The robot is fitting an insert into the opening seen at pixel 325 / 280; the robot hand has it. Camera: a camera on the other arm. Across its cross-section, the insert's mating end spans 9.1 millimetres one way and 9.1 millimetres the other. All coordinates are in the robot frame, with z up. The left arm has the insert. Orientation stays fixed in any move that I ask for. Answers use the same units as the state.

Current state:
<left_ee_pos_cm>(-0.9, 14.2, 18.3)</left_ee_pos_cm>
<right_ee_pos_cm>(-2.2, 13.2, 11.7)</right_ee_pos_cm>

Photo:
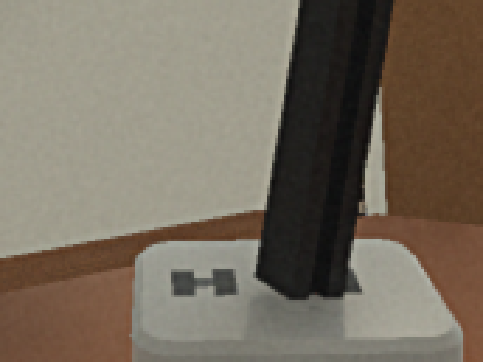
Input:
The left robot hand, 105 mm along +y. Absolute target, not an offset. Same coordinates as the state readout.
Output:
(-0.9, 24.7, 18.3)
